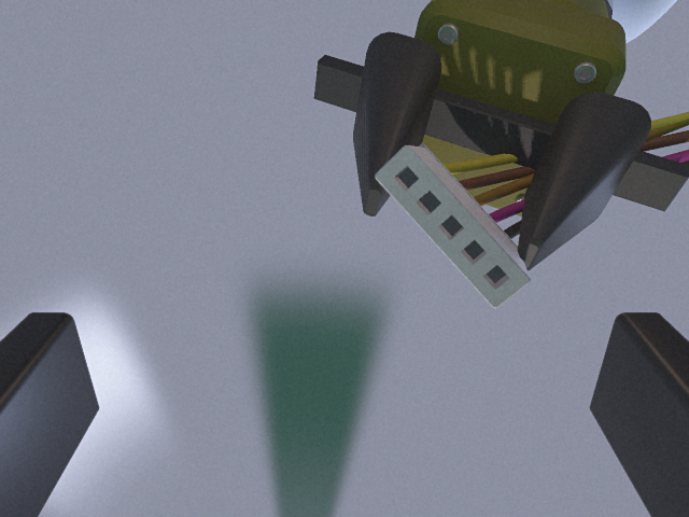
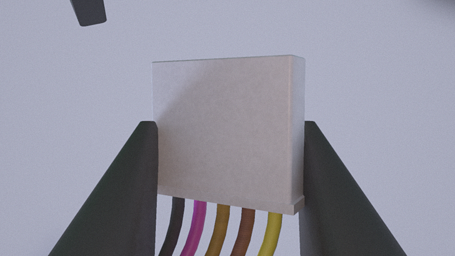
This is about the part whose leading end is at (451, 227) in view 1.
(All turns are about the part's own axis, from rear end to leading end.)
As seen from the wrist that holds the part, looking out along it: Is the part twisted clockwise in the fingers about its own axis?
no
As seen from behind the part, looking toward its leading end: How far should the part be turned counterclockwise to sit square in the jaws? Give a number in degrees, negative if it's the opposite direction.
-29
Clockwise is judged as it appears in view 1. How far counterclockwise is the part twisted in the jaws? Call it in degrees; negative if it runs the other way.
-29
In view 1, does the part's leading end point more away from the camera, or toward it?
toward
